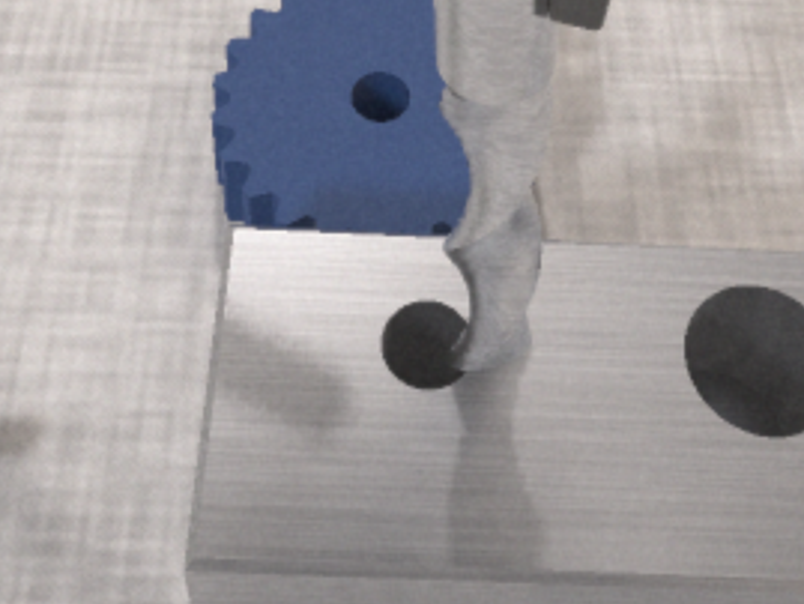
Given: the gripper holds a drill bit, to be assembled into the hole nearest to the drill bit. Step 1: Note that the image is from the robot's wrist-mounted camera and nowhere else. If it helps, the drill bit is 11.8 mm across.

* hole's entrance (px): (427, 344)
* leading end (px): (489, 348)
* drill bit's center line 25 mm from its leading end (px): (491, 254)
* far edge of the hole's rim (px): (436, 301)
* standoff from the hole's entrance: 1 mm
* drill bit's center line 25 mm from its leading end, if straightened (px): (510, 259)
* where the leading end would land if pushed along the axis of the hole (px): (488, 350)

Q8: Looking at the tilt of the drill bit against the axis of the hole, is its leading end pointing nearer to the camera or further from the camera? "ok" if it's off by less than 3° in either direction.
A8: ok

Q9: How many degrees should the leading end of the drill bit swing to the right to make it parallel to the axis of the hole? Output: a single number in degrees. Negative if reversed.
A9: -5
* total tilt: 5°
